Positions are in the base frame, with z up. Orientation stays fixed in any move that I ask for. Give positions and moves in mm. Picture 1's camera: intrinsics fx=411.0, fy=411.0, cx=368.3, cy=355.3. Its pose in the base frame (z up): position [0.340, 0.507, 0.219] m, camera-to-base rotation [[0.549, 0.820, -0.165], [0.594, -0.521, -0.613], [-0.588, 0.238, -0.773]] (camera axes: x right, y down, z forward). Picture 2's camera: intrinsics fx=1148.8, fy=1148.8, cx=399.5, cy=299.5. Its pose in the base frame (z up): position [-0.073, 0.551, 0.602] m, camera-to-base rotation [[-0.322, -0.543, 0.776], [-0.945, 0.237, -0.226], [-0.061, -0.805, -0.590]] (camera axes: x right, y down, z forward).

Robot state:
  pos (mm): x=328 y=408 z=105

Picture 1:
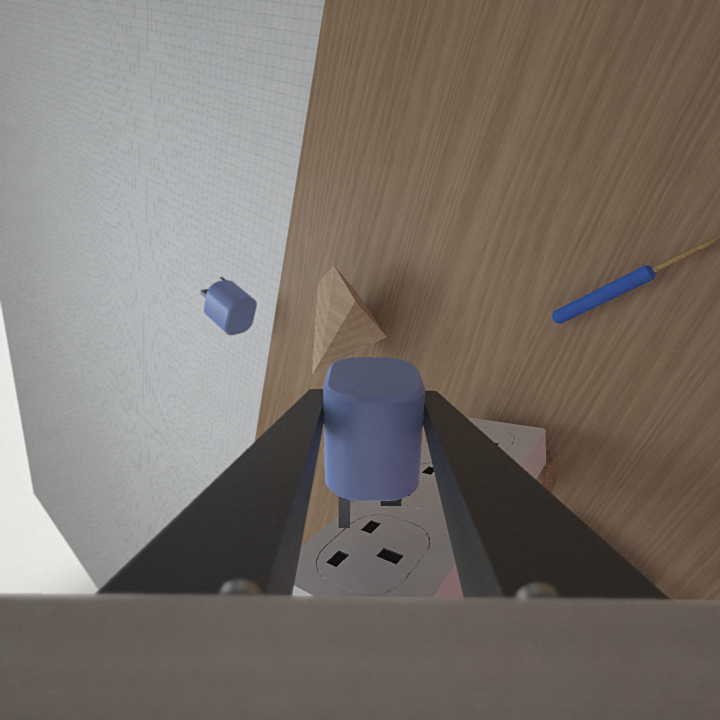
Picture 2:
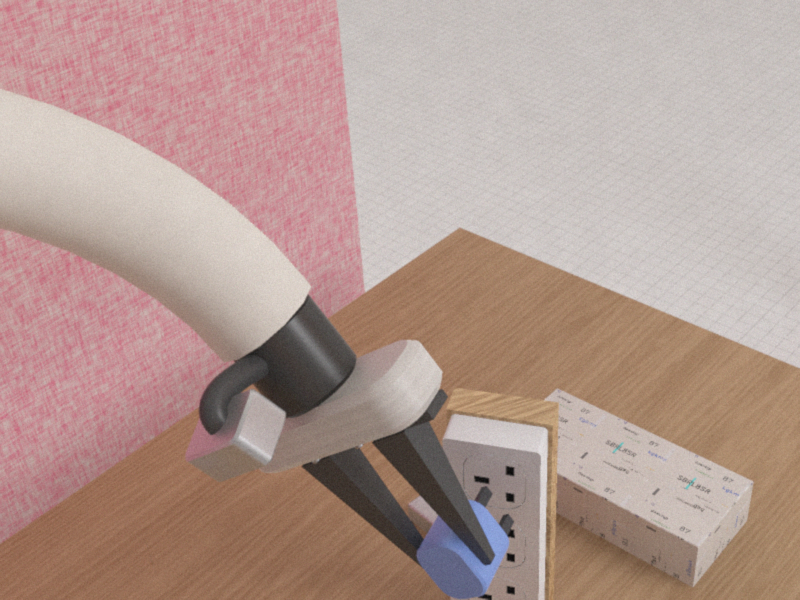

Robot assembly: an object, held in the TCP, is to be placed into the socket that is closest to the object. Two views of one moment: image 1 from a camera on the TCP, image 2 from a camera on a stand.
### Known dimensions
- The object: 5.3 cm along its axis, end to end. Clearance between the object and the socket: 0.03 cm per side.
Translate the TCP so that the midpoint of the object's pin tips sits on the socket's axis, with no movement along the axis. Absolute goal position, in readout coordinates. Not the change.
x=328 y=408 z=106
